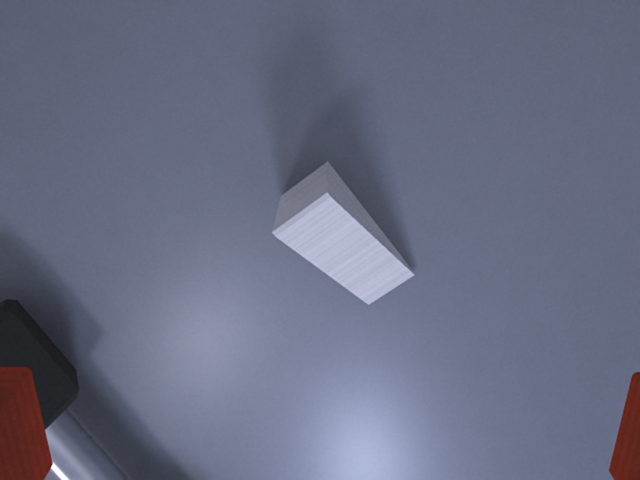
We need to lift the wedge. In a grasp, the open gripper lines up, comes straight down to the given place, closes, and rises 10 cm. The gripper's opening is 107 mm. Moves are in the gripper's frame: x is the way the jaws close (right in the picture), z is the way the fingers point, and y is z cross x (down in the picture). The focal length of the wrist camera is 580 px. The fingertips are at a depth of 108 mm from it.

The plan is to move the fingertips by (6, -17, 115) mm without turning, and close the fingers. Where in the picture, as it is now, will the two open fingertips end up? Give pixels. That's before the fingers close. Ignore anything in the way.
(198, 166) and (497, 167)

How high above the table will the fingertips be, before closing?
18 mm

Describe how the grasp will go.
It slips out as the fingers close.
